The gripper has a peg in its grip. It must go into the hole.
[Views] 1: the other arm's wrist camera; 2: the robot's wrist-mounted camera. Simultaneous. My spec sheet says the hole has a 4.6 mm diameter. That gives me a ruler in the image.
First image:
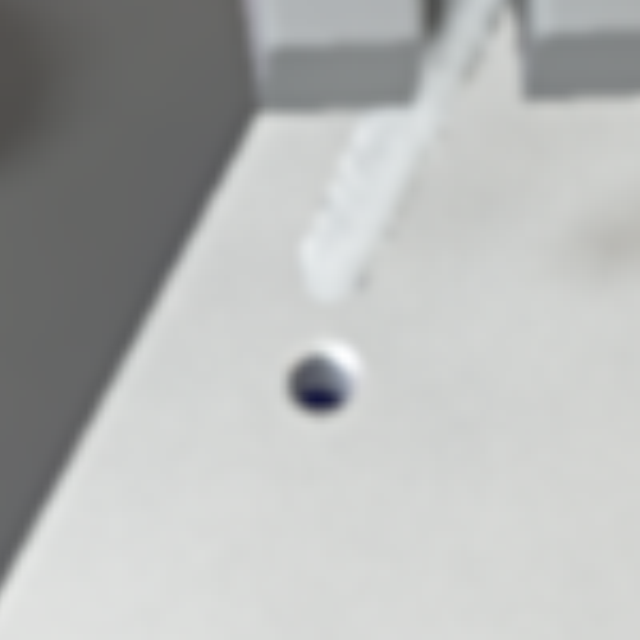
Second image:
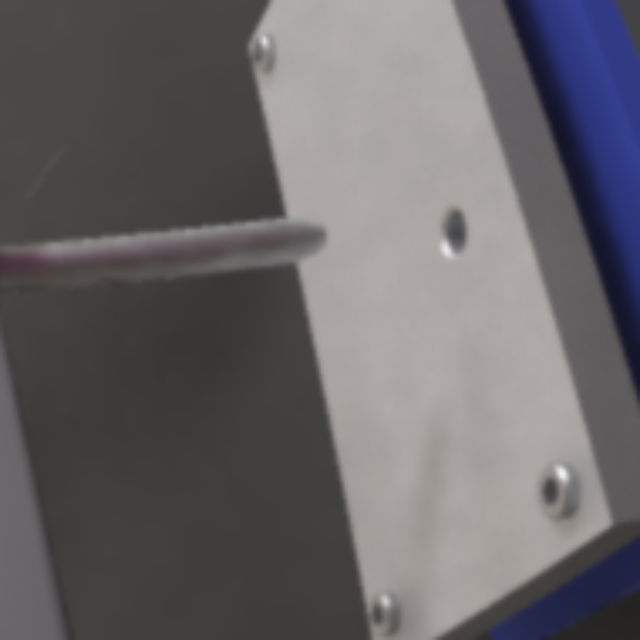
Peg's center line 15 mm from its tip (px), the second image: (172, 254)
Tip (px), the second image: (322, 236)
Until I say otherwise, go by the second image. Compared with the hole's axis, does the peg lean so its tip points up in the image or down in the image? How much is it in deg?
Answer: 6° up
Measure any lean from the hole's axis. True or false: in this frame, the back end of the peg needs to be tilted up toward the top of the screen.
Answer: True
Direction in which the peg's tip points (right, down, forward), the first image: [-0.20, 0.39, 0.90]
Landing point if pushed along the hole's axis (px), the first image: (320, 380)
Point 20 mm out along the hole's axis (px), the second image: (272, 238)
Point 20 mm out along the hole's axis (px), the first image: (330, 243)
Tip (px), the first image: (326, 282)
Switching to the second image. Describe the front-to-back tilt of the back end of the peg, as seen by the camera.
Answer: Leaning away from the camera
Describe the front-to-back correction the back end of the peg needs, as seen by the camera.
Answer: Leaning toward the camera
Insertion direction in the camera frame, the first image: [-0.04, 0.44, 0.90]
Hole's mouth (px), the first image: (321, 380)
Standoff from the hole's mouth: 14.6 mm
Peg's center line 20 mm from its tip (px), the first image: (394, 144)
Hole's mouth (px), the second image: (453, 233)
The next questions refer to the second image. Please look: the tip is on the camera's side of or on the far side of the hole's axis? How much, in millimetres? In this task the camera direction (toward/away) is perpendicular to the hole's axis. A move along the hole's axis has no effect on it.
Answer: 0.1 mm to the camera's side
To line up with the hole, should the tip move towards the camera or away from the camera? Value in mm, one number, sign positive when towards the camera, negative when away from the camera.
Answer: -0.1
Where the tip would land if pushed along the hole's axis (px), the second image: (453, 232)
